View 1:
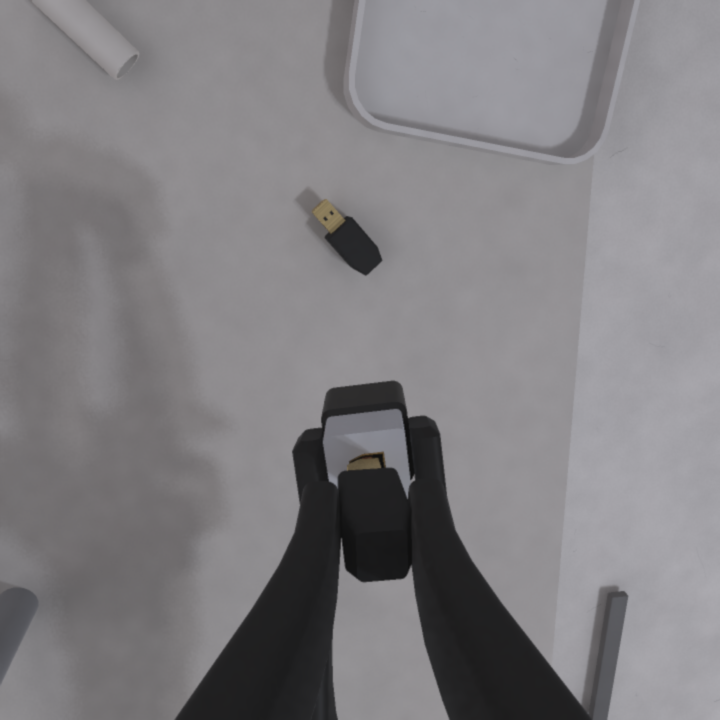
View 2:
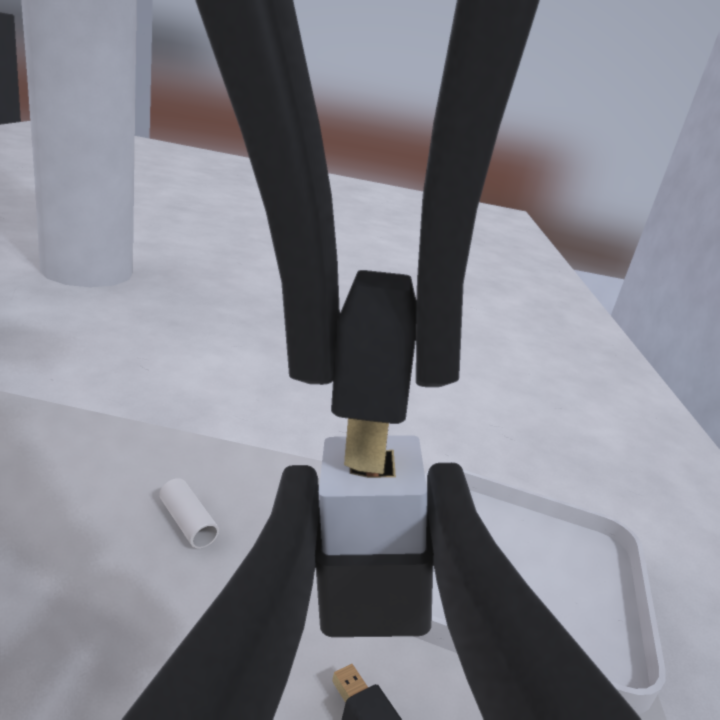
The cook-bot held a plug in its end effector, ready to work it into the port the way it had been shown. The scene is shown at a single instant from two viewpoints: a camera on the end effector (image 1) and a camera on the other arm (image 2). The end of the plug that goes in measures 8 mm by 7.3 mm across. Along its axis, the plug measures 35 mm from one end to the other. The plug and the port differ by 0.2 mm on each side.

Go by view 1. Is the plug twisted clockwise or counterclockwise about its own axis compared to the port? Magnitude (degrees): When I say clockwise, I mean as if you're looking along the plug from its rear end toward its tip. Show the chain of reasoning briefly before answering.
Across its tip, its midline runs from (347, 475) to (378, 473)
Matched to the port, that would run from (347, 477) to (378, 472)
So it's rolled about 6° clockwise
Final answer: 6° clockwise
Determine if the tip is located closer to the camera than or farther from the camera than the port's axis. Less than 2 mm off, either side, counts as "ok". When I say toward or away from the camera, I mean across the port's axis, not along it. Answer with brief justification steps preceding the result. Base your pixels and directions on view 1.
View 1: tip at (362, 474), port at (368, 471)
View 2: tip at (365, 460), port at (372, 463)
Let g be the gap along the axis, d the offset away from view 1's camera, and s the offset to the right in view 1
s ≈ -1.3 mm
In view 1 it looks 0.7 mm out along the axis: 0.43 g + 0.9 d + 0.01 s = 0.7
In view 2 it looks 0.6 mm out along the axis: 0.83 g - 0.55 d - 0.07 s = 0.6
Solving: g = 0.9 mm, d = 0.4 mm
Final answer: ok
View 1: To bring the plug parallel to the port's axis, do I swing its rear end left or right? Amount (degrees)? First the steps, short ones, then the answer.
Tip at (362, 474)
30 mm back along its center line: (378, 541)
If it were straight, that would be at (362, 546)
The difference has a component of 16.5 px right
At about 5.36 px/mm, that's 16.5 / 5.36 = 3.1 mm
Its rear end leans asin(3.1 / 30) = 6° that way, so its tip points left
Final answer: 6° left
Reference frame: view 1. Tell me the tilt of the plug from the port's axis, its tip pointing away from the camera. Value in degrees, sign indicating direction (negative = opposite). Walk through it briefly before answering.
If it were straight, the plug would be seen about 26° from end-on
It's seen about 25° from end-on
Its rear end leans 26 - 25 = 1° closer to the camera, so its tip points farther from the camera
Final answer: +1
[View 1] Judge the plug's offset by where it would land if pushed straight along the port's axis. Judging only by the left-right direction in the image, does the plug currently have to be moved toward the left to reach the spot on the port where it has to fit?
No
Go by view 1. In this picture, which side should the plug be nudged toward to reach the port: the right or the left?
It should be nudged toward the right.
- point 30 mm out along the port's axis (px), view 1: (369, 541)
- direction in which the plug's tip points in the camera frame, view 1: [-0.09, -0.24, 0.97]
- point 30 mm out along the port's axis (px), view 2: (369, 313)
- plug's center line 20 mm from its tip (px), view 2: (374, 363)
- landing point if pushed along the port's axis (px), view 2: (365, 464)
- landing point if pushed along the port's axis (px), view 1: (362, 472)
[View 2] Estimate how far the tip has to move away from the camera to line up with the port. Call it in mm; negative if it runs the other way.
+0.2
